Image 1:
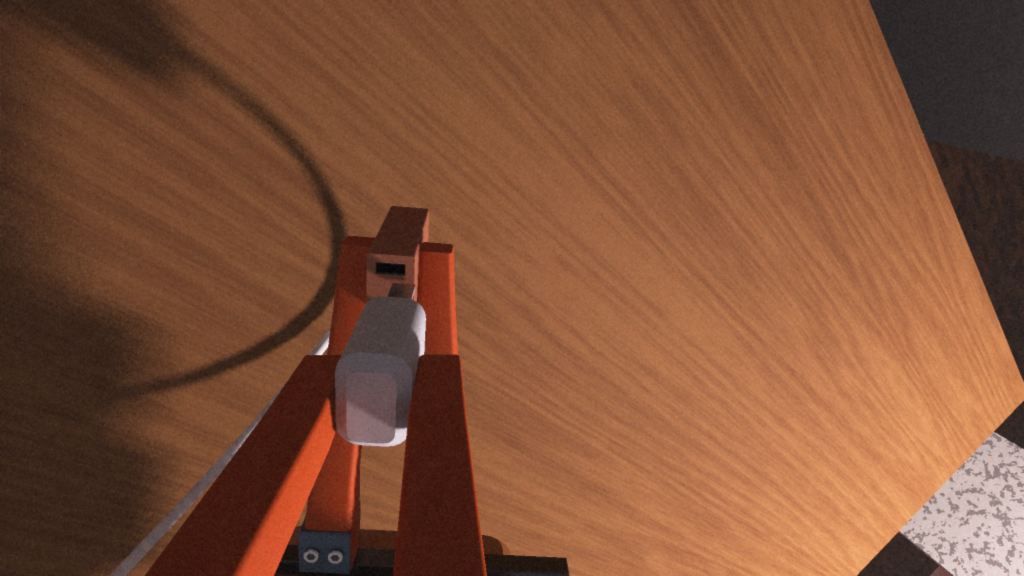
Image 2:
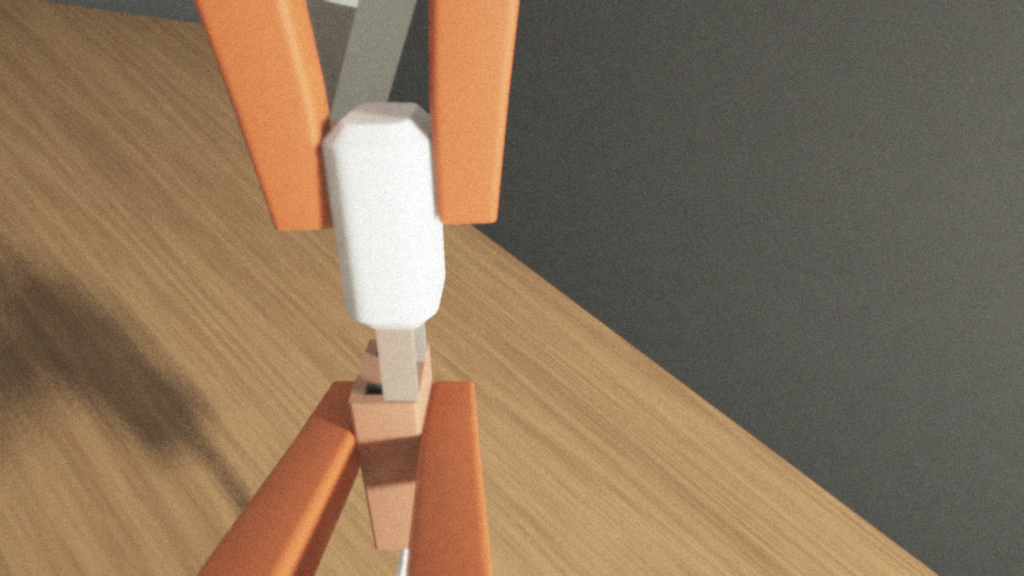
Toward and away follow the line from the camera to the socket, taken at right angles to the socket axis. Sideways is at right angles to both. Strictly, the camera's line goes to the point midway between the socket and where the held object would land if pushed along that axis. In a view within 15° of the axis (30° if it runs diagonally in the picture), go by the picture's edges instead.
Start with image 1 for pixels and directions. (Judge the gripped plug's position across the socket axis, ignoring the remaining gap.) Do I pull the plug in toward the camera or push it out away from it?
Pull it in toward the camera, 3.4 mm.

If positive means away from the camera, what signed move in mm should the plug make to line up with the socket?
-3.4 mm

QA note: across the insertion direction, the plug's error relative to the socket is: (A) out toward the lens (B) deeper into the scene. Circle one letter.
B

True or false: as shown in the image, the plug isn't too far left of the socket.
True

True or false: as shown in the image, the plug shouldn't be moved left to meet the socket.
False

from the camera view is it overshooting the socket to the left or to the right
to the right

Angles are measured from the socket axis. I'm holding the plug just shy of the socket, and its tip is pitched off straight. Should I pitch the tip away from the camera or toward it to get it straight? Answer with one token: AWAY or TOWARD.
TOWARD

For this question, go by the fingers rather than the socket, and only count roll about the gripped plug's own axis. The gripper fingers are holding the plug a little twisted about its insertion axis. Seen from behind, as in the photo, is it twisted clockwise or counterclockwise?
Clockwise

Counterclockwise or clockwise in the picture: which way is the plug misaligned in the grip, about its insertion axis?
clockwise
